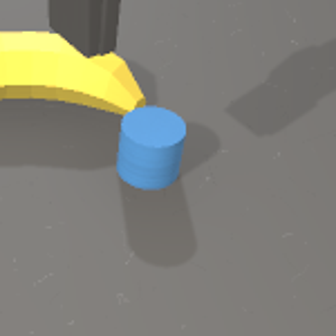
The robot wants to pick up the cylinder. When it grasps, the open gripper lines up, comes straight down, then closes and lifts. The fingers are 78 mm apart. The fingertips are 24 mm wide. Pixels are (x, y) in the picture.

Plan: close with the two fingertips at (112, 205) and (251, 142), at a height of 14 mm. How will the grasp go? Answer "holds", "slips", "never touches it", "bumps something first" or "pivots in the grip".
slips
